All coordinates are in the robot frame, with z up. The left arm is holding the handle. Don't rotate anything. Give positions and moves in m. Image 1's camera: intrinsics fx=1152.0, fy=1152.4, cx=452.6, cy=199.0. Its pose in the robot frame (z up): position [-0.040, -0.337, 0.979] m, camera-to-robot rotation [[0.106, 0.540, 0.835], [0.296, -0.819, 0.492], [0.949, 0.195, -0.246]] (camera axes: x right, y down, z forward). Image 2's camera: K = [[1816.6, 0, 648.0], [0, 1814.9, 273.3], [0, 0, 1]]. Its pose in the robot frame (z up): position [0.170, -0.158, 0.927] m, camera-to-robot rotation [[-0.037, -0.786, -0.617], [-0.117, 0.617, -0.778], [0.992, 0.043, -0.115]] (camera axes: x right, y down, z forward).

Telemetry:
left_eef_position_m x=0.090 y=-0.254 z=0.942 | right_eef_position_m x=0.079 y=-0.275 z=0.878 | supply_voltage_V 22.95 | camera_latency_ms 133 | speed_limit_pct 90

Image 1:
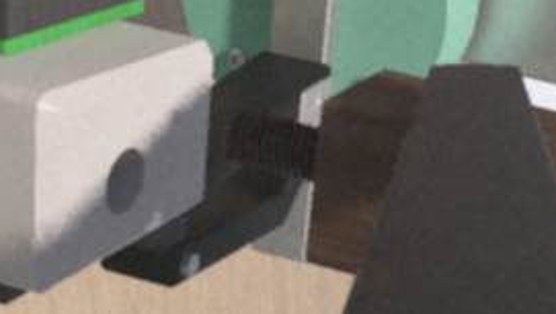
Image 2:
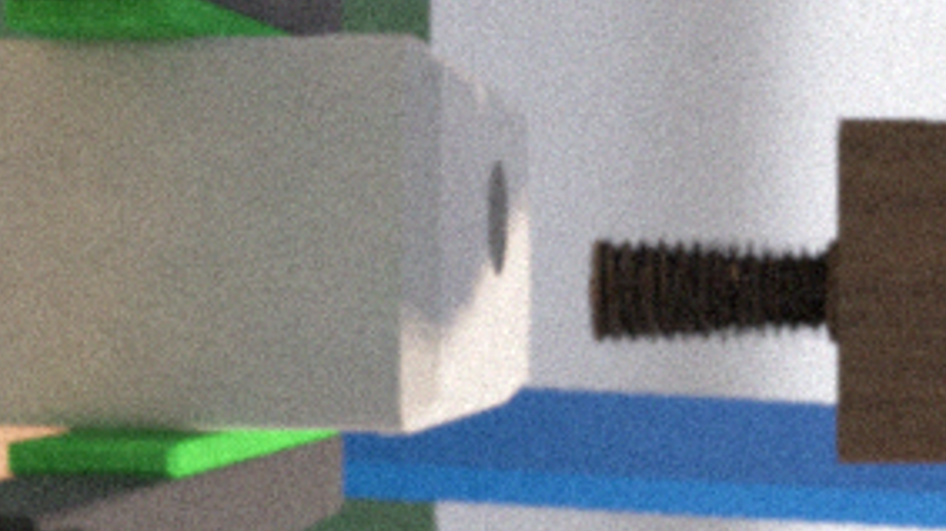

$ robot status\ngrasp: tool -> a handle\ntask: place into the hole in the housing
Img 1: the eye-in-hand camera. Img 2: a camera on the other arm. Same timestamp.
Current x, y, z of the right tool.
x=0.079 y=-0.275 z=0.878
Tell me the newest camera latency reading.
133 ms
